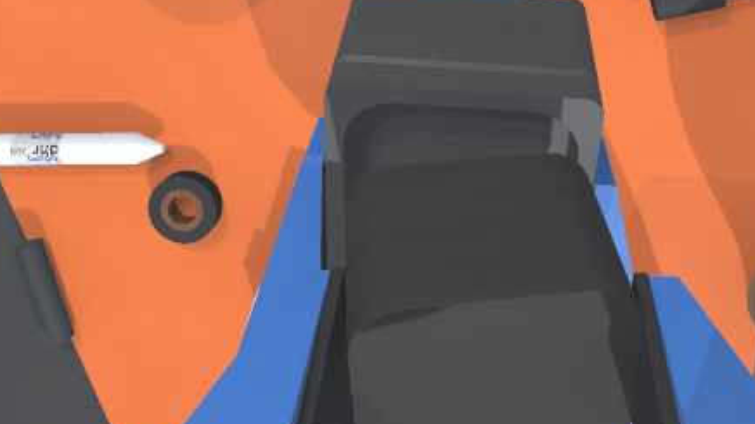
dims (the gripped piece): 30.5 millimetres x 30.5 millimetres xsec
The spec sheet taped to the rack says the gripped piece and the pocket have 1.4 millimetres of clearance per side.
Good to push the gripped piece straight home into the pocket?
No. Tilt the gripped piece's back end 9° left, pivoting on its leading end. Roll it 4° clockwise, as seen from its back end. Move the gripped piece 2 mm left and 5 mm away from the camera. Then slide it straight in.

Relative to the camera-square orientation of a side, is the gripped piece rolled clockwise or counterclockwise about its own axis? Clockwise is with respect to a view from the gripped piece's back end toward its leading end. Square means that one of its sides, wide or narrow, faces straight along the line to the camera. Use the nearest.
clockwise
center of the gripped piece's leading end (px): (468, 253)
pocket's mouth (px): (456, 200)
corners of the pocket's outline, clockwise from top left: (343, 99), (585, 115), (557, 289), (344, 274)
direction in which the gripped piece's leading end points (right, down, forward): [-0.11, -0.49, 0.86]
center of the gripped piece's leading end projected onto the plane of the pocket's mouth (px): (471, 175)
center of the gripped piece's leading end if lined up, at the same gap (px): (452, 279)
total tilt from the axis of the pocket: 9°
